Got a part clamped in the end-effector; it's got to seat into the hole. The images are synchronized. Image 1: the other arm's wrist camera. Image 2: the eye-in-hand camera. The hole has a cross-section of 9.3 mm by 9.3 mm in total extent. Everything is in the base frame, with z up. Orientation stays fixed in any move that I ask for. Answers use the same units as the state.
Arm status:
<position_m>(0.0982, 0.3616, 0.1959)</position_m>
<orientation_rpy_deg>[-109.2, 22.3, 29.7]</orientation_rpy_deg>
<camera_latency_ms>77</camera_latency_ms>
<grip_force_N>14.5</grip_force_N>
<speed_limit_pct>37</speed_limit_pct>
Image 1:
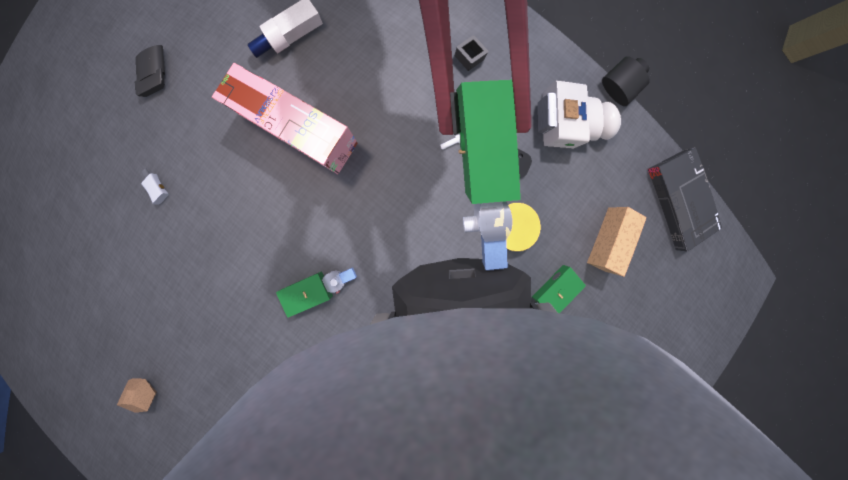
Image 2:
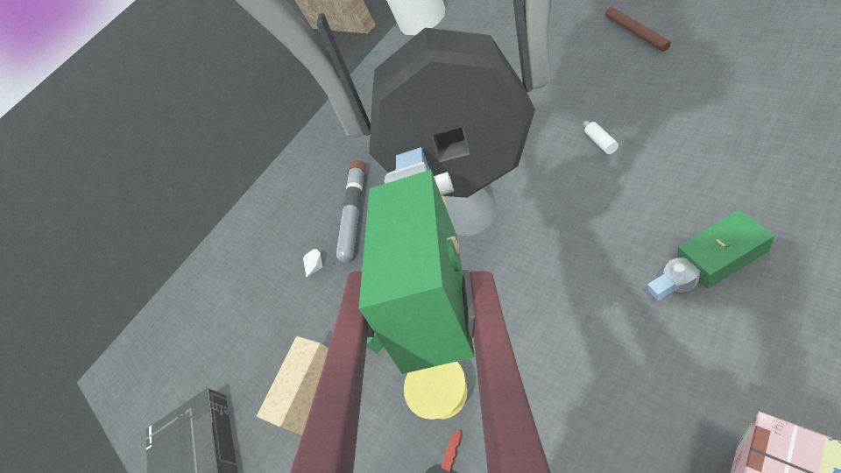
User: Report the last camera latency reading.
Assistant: 77 ms
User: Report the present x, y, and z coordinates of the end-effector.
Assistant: (0.0982, 0.3616, 0.1959)
